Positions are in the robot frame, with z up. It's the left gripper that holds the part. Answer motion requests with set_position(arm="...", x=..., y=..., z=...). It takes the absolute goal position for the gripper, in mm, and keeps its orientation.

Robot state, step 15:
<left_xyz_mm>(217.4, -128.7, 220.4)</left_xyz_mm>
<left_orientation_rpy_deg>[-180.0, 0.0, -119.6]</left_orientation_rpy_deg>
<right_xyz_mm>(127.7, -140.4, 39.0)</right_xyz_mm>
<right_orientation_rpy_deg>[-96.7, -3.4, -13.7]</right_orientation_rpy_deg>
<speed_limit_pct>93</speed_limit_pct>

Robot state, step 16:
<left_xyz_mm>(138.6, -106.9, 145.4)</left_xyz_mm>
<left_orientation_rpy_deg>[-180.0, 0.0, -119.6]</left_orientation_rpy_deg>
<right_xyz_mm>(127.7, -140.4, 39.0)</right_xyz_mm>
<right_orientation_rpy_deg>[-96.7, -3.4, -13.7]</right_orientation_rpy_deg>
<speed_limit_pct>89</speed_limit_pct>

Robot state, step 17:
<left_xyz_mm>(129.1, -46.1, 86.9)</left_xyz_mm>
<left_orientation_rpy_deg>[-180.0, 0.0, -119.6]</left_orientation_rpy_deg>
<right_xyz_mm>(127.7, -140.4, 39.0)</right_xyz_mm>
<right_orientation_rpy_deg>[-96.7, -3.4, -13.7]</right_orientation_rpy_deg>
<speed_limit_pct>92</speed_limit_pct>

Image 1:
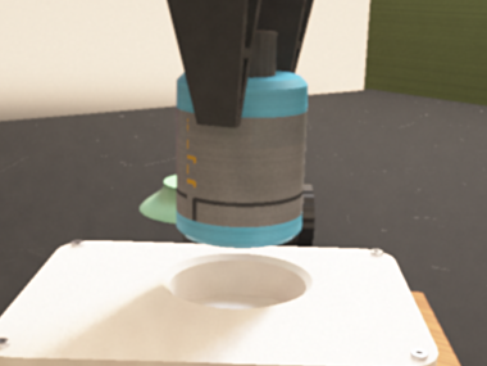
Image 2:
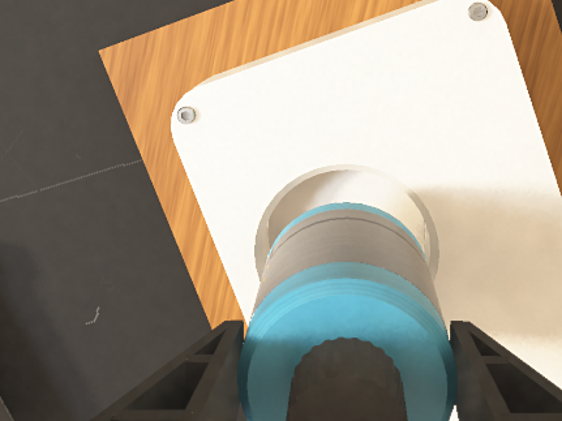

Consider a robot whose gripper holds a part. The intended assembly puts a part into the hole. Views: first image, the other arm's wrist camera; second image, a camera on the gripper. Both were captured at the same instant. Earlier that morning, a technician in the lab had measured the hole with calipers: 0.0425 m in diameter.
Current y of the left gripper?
-46.1

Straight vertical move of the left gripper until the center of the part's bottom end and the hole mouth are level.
set_position(arm="left", x=129.1, y=-46.1, z=71.6)
